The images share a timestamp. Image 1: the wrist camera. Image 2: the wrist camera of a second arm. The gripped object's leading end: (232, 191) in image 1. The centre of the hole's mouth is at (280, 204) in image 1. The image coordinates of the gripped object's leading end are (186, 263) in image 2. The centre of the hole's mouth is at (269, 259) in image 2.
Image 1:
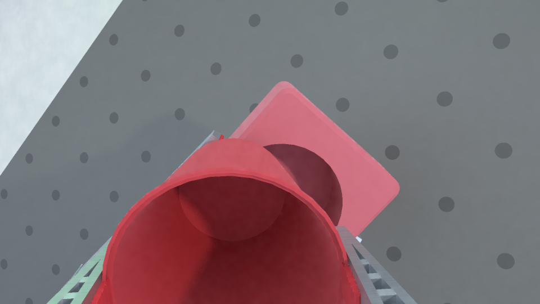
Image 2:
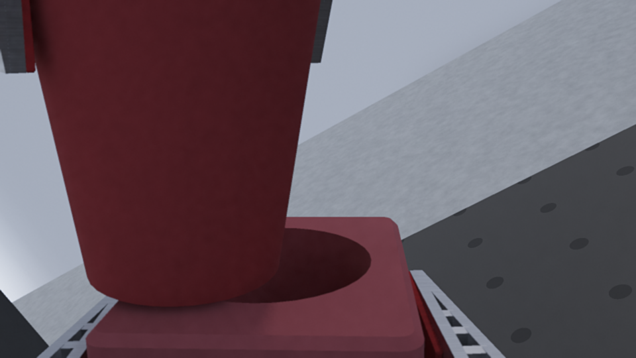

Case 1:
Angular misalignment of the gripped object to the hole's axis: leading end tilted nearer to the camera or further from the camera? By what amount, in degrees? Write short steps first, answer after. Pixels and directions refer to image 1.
If it were straight, the gripped object would be seen about 18° from end-on
It's seen about 21° from end-on
Its rear end leans 21 - 18 = 3° further from the camera, so its leading end points nearer to the camera
=> Nearer, 3°

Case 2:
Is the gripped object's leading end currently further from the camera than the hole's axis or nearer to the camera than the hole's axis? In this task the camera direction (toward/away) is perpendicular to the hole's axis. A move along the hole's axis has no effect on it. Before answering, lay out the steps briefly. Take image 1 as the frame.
Image 1: leading end at (232, 191), hole at (280, 204)
Image 2: leading end at (186, 263), hole at (269, 259)
Let g be the gap along the axis, d the offset away from image 1's camera, and s the offset to the right in image 1
s ≈ -21.0 mm
In image 1 it looks -8.9 mm out along the axis: 0.33 g + 0.93 d + 0.13 s = -8.9
In image 2 it looks 0.1 mm out along the axis: 0.93 g - 0.29 d + 0.2 s = 0.1
Solving: g = 2.3 mm, d = -7.5 mm
=> Nearer

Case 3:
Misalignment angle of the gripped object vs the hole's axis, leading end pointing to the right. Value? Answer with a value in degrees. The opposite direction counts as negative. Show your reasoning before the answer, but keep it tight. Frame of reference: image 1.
Leading end at (232, 191)
50 mm back along its center line: (229, 244)
If it were straight, that would be at (227, 237)
The difference has a component of 2.2 px to the right
At about 2.97 px/mm, that's 2.2 / 2.97 = 0.7 mm
Its rear end leans asin(0.7 / 50) = 1° that way, so its leading end points to the left
=> -1
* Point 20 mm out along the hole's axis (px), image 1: (283, 220)
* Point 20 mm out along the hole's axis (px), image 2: (267, 187)
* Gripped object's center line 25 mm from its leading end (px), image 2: (183, 169)
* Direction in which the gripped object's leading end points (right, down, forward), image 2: [-0.03, 0.96, 0.26]
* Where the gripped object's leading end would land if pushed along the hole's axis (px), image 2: (186, 271)
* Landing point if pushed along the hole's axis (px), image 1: (232, 190)
